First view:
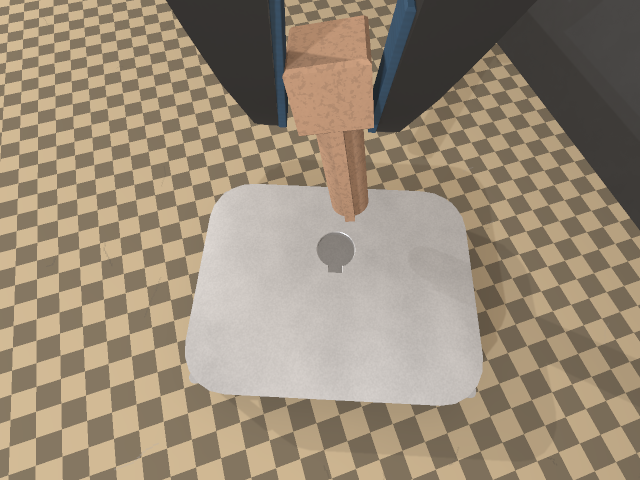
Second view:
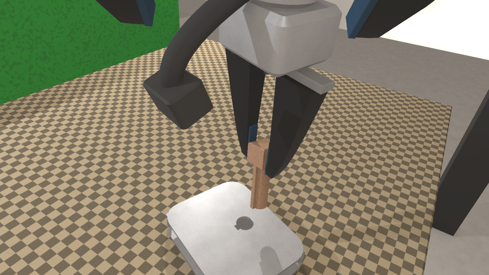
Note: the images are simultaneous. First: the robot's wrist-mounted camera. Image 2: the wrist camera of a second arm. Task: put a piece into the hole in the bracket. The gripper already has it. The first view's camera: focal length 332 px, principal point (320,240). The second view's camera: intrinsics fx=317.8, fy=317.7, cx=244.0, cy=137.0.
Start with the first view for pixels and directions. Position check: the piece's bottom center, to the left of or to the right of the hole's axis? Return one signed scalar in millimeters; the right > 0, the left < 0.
2
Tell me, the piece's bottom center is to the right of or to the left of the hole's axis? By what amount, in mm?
right, 2 mm
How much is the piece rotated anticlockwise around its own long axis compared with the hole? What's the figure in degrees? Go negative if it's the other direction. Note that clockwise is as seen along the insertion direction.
2
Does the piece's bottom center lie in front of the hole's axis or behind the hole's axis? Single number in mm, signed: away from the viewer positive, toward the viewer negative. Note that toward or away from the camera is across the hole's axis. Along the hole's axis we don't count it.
12
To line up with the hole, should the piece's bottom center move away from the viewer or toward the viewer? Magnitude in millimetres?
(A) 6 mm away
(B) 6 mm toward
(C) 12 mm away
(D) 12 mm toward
D
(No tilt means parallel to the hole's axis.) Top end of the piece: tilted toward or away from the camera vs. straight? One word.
away
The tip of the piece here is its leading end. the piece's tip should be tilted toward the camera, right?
no
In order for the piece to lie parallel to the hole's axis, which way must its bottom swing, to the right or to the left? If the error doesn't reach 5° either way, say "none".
left
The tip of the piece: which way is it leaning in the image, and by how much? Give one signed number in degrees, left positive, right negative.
-11°
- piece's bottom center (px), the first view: (349,201)
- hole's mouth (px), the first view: (336,249)
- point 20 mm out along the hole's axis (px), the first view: (338,229)
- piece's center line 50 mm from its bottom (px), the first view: (332,85)
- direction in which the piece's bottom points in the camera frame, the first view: [0.16, 0.51, 0.84]
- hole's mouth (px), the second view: (244,222)
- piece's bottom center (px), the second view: (259,204)
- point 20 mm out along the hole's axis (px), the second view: (246,208)
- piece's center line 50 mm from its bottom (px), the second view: (263,155)
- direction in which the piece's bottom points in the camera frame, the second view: [-0.06, 0.93, 0.37]
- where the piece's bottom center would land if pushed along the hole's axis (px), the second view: (257,220)
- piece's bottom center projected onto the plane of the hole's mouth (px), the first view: (345,224)
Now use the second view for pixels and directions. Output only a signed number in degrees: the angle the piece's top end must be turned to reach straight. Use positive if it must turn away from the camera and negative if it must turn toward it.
-13
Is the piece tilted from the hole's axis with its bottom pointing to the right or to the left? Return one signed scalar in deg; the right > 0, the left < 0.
1
